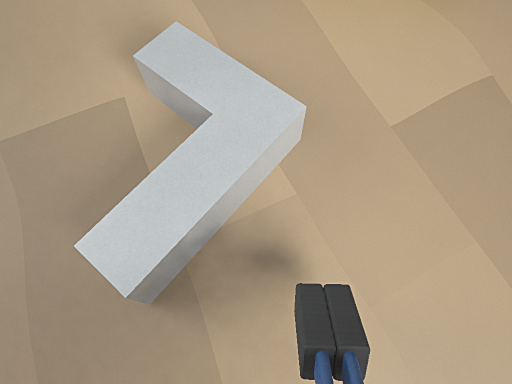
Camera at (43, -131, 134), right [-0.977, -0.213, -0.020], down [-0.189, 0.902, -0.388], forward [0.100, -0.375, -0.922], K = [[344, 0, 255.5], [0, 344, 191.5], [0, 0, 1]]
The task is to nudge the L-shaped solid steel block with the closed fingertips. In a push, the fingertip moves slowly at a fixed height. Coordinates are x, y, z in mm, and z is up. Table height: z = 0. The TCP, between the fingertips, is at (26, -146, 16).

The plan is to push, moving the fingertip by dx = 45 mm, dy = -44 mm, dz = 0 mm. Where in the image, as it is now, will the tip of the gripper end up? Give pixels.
(220, 158)

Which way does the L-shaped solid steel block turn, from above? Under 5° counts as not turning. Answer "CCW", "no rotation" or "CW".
no rotation

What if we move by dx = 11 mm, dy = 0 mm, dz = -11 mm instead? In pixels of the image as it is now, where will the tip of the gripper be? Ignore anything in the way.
(285, 294)
